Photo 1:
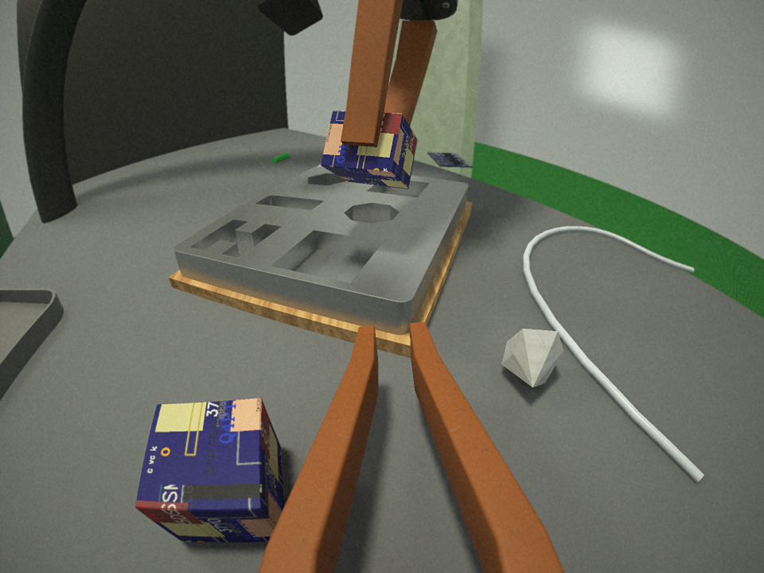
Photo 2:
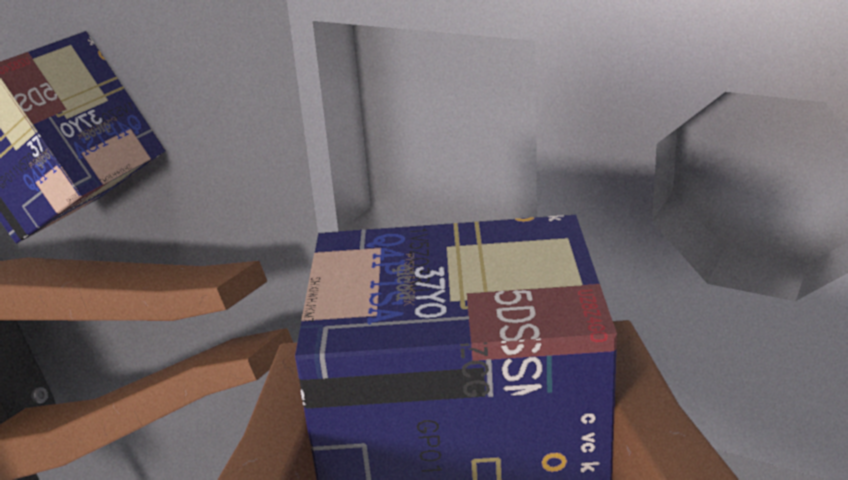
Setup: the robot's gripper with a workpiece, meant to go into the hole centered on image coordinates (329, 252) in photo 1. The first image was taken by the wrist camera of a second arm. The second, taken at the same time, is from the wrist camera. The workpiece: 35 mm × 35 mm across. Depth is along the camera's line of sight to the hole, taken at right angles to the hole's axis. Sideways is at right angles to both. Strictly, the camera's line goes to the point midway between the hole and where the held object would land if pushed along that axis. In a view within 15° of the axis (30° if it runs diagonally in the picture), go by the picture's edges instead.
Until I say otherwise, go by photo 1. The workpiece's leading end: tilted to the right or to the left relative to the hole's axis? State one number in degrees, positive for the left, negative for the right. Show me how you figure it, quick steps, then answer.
Leading end at x=367, y=177
10 mm back along its center line: x=370, y=159
If it were straight, that would be at x=366, y=158
The difference has a component of 4.4 px to the right
At about 2.02 px/mm, that's 4.4 / 2.02 = 2.2 mm
Its rear end leans asin(2.2 / 10) = 13° that way, so its leading end points to the left
Final answer: +13
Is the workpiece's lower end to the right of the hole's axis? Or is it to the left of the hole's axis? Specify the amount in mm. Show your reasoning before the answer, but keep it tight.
Leading end at x=367, y=177, hole at x=329, y=252
Gap along the axis ≈ 33.6 mm
Pushed straight in, it lands at x=367, y=237
Its miss has a component of 39.0 px to the right
Scale that way ≈ 1.93 px/mm
Offset = 39.0 / 1.93 = 20.2 mm
Final answer: Right, 20.2 mm
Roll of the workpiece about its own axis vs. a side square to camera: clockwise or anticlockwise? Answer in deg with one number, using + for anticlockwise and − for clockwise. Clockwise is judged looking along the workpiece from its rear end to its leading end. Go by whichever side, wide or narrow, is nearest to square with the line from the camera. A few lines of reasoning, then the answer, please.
Across its leading end, its midline runs from x=335, y=174 to x=400, y=181
Square to the camera, that would run from x=332, y=171 to x=401, y=184
So it's rolled about 22° clockwise
Final answer: -22
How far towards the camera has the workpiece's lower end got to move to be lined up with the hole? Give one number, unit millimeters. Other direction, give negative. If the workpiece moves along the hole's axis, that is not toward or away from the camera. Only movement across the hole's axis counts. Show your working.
Photo 1: leading end at x=367, y=177, hole at x=329, y=252
Photo 2: leading end at x=454, y=329, hole at x=425, y=147
Let g be the gap along the axis, d the offset away from photo 1's camera, and s the offset to the right in photo 1
s ≈ 20.2 mm
In photo 1 it looks 36.1 mm out along the axis: 0.88 g + 0.47 d - 0.03 s = 36.1
In photo 2 it looks 12.6 mm out along the axis: 0.6 g - 0.77 d + 0.19 s = 12.6
Solving: g = 33.7 mm, d = 14.9 mm
Final answer: +14.9
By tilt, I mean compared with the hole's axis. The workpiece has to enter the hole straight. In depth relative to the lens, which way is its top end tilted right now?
Away from the lens
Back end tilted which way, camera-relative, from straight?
Away from the camera.
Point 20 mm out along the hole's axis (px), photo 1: x=326, y=216
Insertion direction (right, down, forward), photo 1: [-0.01, 0.83, 0.56]
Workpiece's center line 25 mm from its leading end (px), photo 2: x=462, y=446
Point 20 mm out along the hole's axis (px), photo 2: x=365, y=193
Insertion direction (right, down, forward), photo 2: [0.48, -0.44, 0.76]
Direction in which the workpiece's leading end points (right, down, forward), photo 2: [-0.02, -0.47, 0.88]
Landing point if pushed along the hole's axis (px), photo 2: x=543, y=227
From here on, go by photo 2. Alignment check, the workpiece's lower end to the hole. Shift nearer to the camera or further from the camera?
Further
